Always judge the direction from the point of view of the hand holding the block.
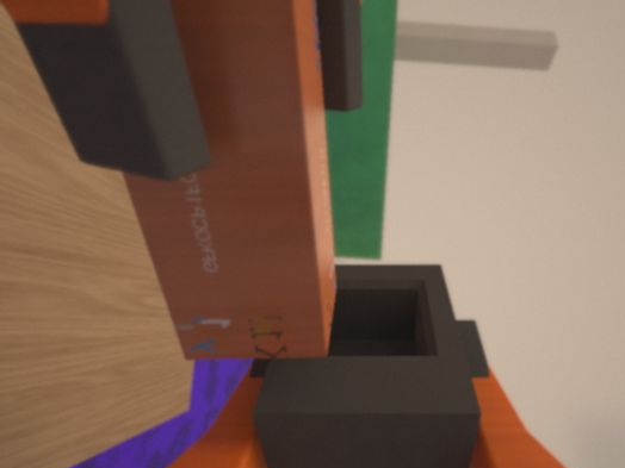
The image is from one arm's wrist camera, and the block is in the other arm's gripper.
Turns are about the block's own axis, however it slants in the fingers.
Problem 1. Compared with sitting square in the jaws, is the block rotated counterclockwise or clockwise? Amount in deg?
27 deg counterclockwise
